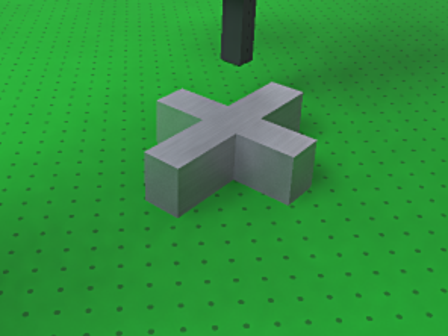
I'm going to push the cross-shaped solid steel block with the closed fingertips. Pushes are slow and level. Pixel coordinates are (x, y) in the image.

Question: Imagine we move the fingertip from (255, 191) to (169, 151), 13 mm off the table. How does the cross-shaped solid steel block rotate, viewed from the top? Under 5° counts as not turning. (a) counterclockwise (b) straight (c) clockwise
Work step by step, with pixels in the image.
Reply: In the image, it goes mostly left.
The center of mass is at (230, 141).
The push's line passes below the center of mass.
Pushing left, below the center of mass, turns it clockwise.
Answer: c
